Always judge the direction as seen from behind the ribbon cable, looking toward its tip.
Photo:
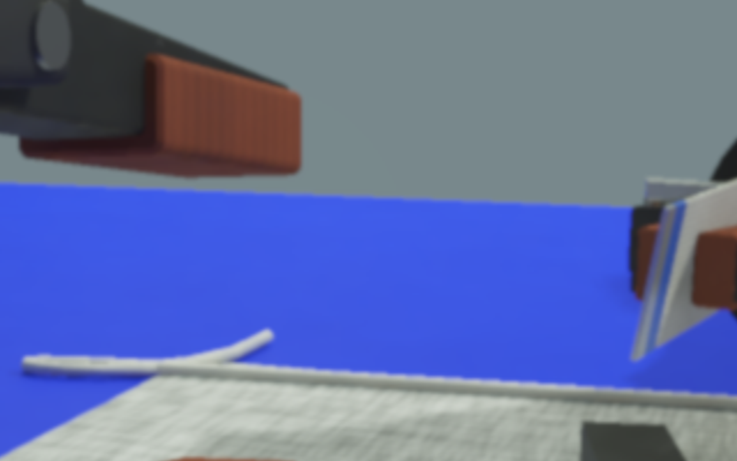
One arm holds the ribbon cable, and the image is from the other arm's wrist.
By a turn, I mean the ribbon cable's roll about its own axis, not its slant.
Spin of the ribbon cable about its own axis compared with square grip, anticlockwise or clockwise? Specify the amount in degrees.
10° anticlockwise
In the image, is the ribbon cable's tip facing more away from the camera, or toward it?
toward
